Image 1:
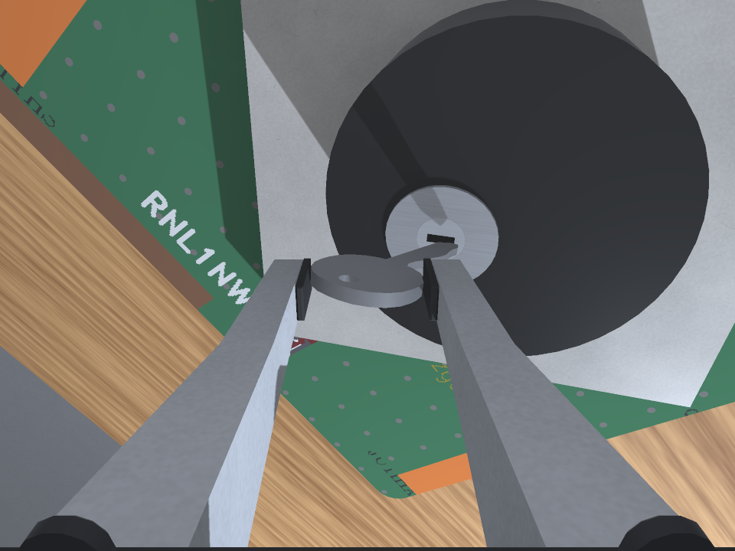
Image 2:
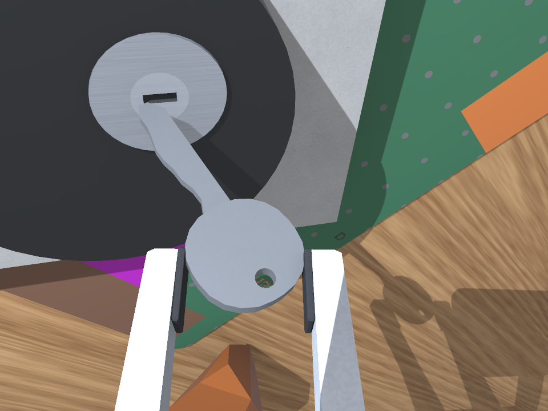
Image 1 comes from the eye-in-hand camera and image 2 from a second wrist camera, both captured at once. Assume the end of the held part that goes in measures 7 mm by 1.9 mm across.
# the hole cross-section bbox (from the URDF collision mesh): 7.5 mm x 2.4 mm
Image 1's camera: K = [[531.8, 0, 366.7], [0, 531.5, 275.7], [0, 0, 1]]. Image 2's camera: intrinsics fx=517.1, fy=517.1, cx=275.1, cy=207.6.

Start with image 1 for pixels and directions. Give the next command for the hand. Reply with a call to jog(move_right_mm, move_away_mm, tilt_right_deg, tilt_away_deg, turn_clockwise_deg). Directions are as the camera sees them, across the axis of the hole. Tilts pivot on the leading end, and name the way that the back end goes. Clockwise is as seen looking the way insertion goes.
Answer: jog(-3.9, 0.1, 23, 15, 1)
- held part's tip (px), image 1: x=454, y=247
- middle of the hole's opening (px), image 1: x=440, y=239
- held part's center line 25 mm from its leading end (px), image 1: x=406, y=264
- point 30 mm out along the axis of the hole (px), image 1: x=426, y=302
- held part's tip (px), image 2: x=143, y=106
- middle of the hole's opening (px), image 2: x=160, y=98
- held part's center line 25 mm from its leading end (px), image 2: x=202, y=191
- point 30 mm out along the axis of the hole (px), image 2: x=174, y=188
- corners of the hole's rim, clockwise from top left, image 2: x=142, y=94, x=176, y=92, x=177, y=101, x=143, y=104
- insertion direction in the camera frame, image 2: [-0.24, -0.71, 0.67]
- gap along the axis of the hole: 3.0 mm
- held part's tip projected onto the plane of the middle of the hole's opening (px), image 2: x=142, y=99
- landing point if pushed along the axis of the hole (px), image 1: x=455, y=241
